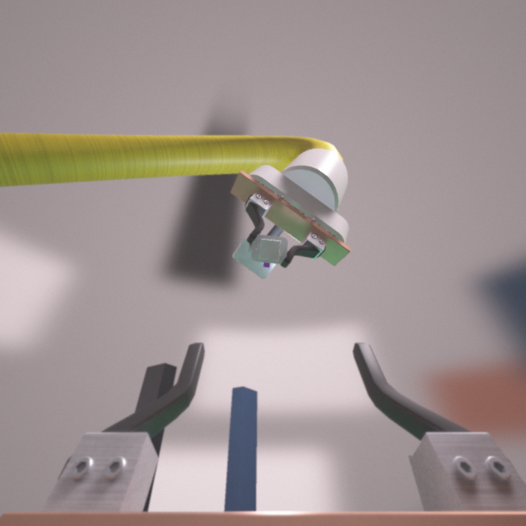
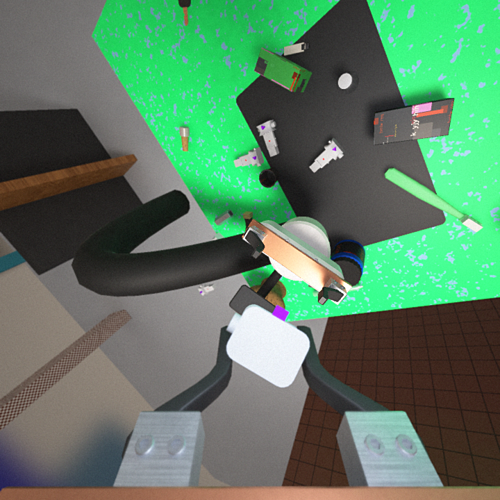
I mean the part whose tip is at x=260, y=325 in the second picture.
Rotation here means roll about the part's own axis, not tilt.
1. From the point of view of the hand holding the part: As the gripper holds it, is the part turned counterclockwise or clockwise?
clockwise

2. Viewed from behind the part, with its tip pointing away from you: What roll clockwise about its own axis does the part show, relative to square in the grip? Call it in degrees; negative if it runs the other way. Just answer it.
+29

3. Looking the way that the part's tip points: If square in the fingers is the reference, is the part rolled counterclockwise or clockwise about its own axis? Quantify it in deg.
29° clockwise

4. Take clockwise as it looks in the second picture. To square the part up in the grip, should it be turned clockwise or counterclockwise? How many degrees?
29° counterclockwise
